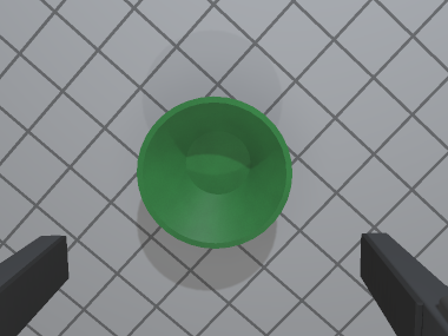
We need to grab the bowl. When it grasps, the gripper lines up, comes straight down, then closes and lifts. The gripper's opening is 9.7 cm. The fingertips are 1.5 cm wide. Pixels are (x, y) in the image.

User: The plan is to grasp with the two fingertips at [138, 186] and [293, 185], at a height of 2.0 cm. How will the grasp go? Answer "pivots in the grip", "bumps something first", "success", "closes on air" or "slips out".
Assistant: success
